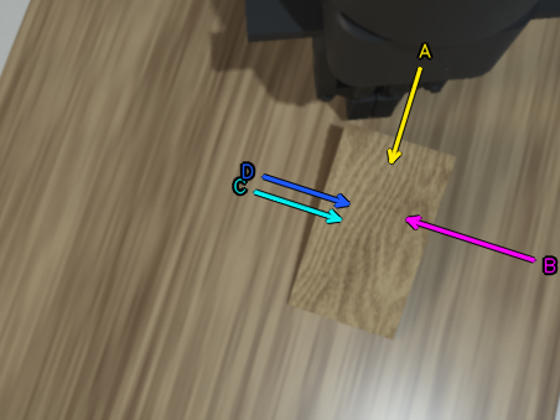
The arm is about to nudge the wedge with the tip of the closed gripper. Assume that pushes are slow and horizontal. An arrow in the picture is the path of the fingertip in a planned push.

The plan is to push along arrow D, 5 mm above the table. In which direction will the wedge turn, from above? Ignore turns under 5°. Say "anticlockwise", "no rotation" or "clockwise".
no rotation
